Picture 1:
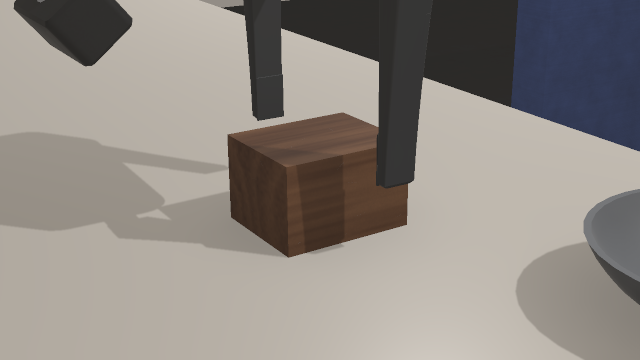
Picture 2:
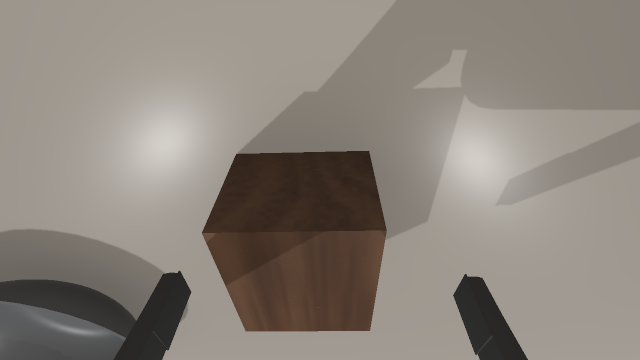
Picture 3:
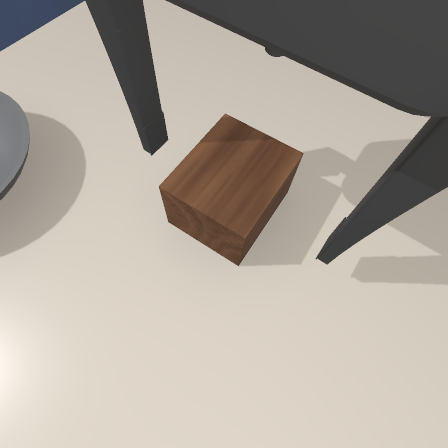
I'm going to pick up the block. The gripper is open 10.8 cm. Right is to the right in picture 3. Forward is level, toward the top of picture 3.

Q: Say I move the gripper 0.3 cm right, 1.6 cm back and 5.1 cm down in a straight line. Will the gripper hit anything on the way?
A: Yes
